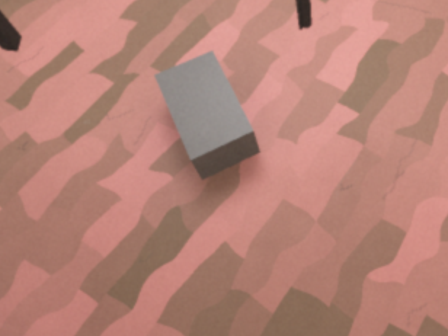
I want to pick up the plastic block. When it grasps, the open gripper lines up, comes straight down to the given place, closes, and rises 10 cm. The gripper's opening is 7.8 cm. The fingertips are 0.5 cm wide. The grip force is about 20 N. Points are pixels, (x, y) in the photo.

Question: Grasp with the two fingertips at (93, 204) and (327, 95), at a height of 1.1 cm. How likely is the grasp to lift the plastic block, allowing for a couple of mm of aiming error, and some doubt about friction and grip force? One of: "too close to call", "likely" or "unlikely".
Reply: likely
